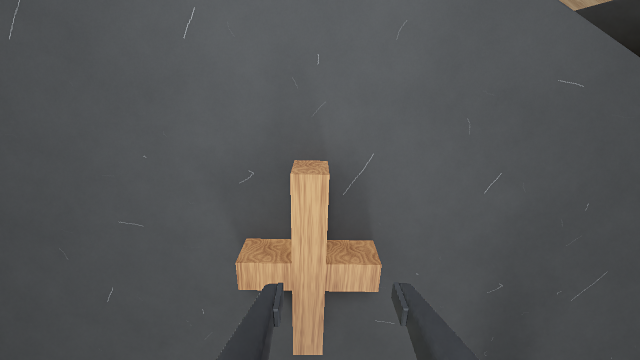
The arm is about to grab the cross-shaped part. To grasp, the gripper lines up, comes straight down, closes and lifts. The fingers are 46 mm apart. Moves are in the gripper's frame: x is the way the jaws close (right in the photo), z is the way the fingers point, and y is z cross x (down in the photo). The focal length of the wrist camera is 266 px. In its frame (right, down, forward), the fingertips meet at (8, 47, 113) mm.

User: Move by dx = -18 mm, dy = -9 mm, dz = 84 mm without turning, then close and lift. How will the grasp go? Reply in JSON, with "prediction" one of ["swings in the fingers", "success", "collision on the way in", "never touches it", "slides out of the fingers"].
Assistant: {"prediction": "success"}

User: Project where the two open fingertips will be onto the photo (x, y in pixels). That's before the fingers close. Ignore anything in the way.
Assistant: (272, 192) and (337, 192)
